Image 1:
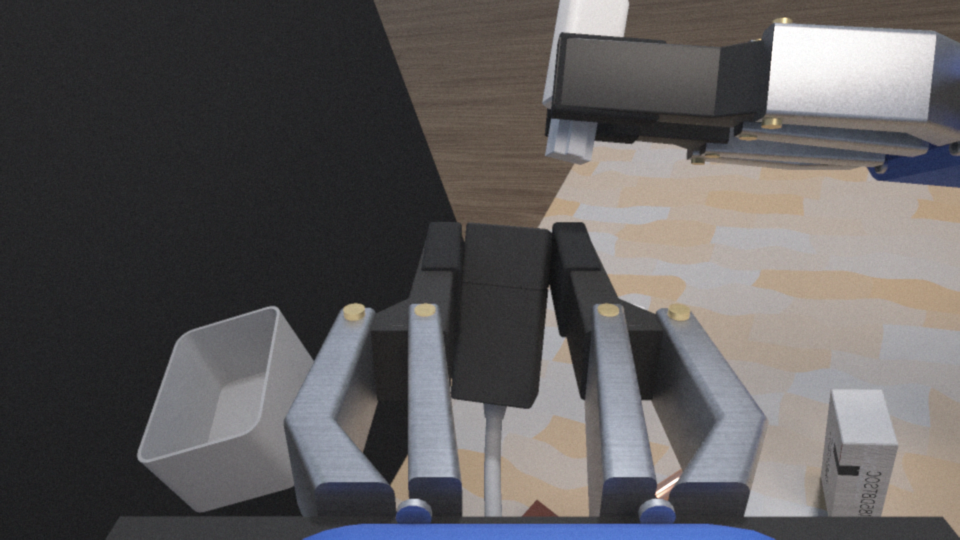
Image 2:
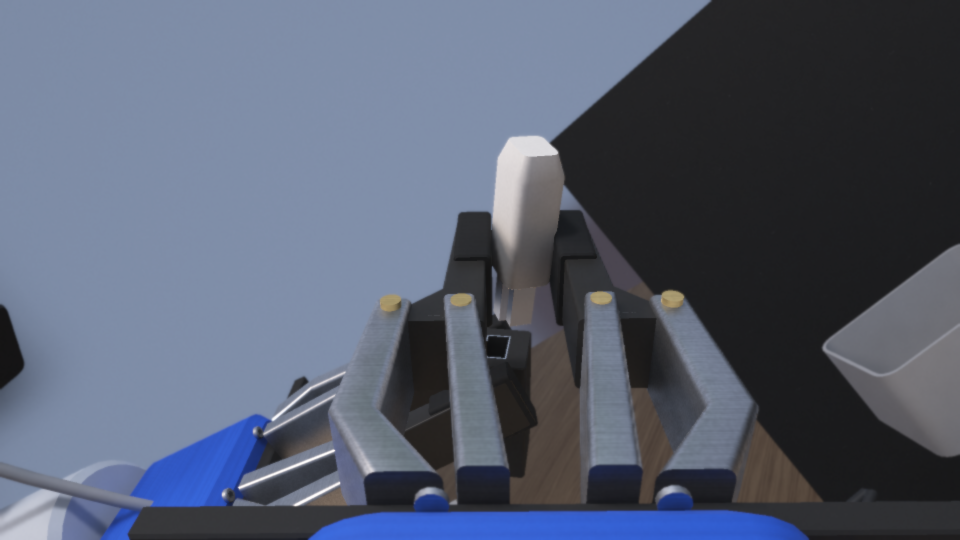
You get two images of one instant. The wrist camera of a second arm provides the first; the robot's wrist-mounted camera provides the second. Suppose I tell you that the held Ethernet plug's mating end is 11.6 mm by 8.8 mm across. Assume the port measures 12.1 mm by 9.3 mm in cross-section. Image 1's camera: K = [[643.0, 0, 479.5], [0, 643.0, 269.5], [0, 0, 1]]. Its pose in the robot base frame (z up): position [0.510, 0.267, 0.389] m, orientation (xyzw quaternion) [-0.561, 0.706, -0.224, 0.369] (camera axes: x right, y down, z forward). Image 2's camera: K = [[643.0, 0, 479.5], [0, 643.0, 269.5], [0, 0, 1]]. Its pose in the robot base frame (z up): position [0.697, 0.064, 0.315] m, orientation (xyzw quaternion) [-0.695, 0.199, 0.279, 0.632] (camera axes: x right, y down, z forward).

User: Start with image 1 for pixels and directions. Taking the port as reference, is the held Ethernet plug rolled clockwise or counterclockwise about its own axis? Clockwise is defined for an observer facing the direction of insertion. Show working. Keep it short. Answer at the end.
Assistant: Across its leading end, its midline runs from (549, 154) to (585, 163)
Matched to the port, that would run from (547, 156) to (587, 161)
So it's rolled about 27° counterclockwise
Answer: Counterclockwise
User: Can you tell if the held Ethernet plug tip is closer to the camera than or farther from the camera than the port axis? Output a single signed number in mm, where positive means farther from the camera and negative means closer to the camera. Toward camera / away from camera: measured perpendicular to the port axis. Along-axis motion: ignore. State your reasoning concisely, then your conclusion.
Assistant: Image 1: leading end at (567, 158), port at (511, 227)
Image 2: leading end at (513, 314), port at (496, 346)
Let g be the gap along the axis, d the offset away from image 1's camera, and s the offset to the right in image 1
s ≈ 13.9 mm
In image 1 it looks 21.2 mm out along the axis: 1.0 g - 0.05 d = 21.2
In image 2 it looks 5.2 mm across the axis (right is positive): 1.0 d - 0.04 s = 5.2
Solving: g = 21.5 mm, d = 5.8 mm
Answer: 5.8
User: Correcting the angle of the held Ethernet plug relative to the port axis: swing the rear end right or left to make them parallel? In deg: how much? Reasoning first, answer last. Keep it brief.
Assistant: Leading end at (567, 158)
30 mm back along its center line: (584, 58)
If it were straight, that would be at (577, 54)
The difference has a component of 7.6 px right
At about 3.49 px/mm, that's 7.6 / 3.49 = 2.2 mm
Its rear end leans asin(2.2 / 30) = 4° that way, so its leading end points left
Answer: 4 deg left
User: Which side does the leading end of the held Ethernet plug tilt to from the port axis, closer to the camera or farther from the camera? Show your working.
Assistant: Leading end at (567, 158)
30 mm back along its center line: (584, 58)
If it were straight, that would be at (577, 54)
The difference has a component of 3.2 px farther from the camera
At about 1.14 px/mm, that's 3.2 / 1.14 = 2.8 mm
Its rear end leans asin(2.8 / 30) = 5° that way, so its leading end points closer to the camera
Answer: Closer
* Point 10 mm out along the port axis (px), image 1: (515, 192)
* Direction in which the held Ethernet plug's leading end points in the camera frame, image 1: [-0.17, 0.98, -0.07]
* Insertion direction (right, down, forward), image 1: [-0.09, 1.00, 0.02]
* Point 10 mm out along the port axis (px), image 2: (496, 321)
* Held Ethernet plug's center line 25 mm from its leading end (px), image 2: (521, 241)
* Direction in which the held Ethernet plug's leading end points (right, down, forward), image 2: [-0.07, 0.84, 0.54]
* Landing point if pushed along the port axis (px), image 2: (513, 372)
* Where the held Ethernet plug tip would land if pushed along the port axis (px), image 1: (560, 233)
